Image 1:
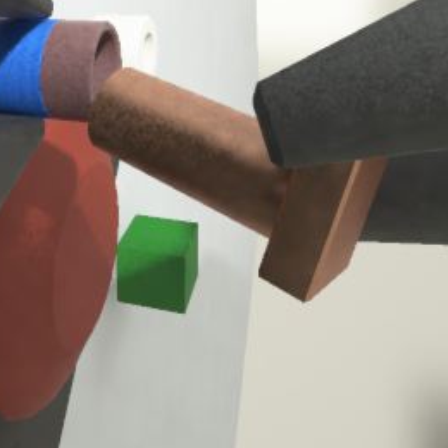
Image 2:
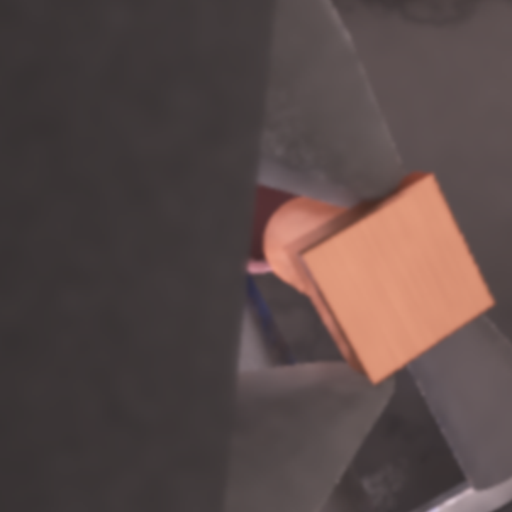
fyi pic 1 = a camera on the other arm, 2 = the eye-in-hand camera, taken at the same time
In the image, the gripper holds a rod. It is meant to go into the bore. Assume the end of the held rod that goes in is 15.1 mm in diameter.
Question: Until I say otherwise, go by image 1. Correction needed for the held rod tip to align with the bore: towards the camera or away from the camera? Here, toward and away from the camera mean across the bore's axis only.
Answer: away
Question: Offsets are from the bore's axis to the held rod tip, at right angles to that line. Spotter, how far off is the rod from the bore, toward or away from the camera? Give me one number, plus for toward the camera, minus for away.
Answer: +8.3 mm
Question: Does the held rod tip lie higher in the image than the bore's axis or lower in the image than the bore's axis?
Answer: lower
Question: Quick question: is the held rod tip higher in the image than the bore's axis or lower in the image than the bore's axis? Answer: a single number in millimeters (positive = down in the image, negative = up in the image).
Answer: 6.4
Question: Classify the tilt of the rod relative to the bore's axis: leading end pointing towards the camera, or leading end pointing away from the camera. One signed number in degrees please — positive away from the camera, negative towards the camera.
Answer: 18
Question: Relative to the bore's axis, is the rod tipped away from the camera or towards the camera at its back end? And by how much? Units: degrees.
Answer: towards, 18°
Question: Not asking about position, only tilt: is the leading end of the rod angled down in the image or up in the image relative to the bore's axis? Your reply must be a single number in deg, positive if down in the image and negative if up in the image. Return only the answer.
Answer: -16
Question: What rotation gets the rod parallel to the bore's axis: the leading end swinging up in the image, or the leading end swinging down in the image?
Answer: down
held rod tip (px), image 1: x=117, y=108
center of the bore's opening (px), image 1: x=107, y=72
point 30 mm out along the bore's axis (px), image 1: x=271, y=82
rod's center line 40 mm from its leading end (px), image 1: x=347, y=215
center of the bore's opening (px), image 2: x=257, y=214
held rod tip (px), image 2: x=310, y=241
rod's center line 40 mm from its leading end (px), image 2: x=400, y=280
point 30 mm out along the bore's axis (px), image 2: x=215, y=202
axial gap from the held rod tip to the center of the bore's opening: 5.0 mm
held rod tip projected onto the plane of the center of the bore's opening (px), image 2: x=314, y=242
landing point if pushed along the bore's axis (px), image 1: x=90, y=106
